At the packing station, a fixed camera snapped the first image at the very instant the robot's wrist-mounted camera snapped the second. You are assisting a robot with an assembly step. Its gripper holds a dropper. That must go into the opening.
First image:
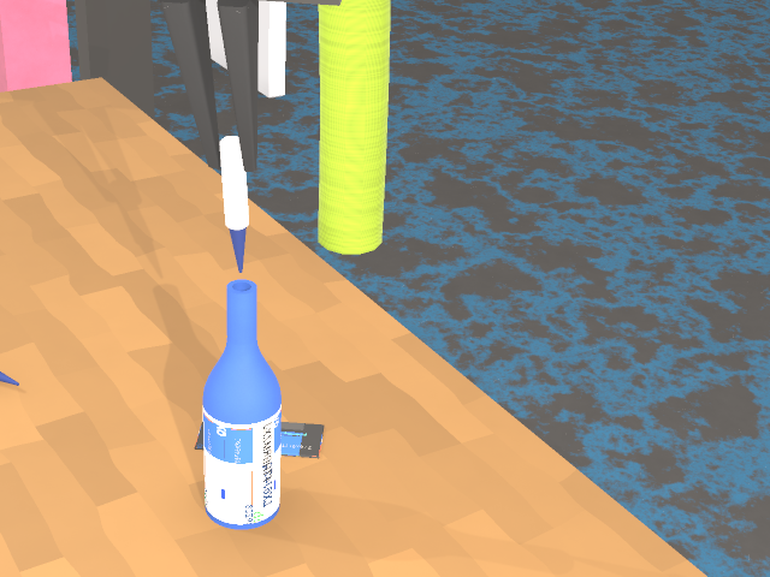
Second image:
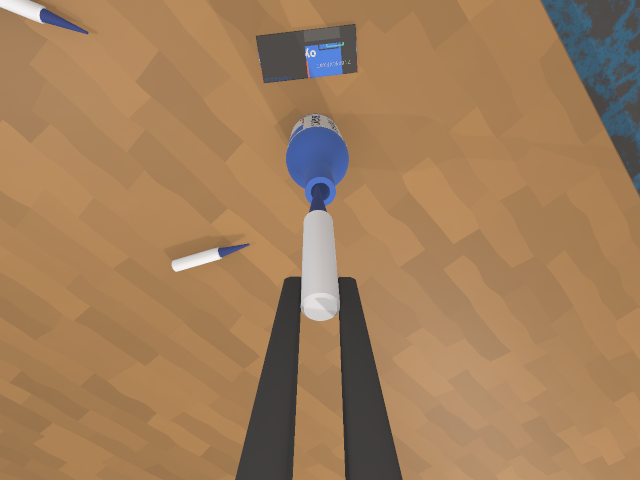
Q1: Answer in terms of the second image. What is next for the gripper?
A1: Tilt the dropper's rear end 9° nearer to the camera, pivoting on its tip. Shift the dropper 1.4 mm to the right and 4.7 mm further from the camera. Then guide it straight in.
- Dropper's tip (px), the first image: (240,271)
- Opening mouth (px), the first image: (241,286)
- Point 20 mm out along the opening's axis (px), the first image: (241,253)
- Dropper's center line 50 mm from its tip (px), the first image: (235,195)
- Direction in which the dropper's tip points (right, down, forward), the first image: [-0.02, 0.78, 0.62]
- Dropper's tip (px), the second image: (317,187)
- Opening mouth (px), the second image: (320,192)
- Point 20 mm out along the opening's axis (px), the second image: (321,205)
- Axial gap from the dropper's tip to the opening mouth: 6.6 mm
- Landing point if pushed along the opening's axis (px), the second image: (317,183)
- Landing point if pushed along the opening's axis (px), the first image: (240,282)
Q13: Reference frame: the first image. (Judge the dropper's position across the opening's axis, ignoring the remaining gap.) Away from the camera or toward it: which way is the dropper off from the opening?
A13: away
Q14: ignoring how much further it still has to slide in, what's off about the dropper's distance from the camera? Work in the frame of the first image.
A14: it's too far
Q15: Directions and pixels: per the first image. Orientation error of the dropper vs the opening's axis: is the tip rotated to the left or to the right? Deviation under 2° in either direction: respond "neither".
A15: Right
